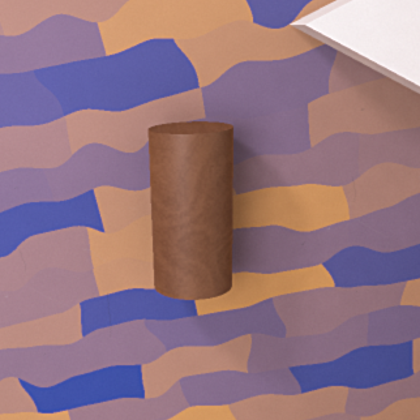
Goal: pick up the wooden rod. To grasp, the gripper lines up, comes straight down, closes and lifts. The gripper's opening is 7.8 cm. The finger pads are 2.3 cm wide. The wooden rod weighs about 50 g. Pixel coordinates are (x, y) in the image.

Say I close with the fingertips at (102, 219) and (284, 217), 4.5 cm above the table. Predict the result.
The fingers miss it, and close on air.
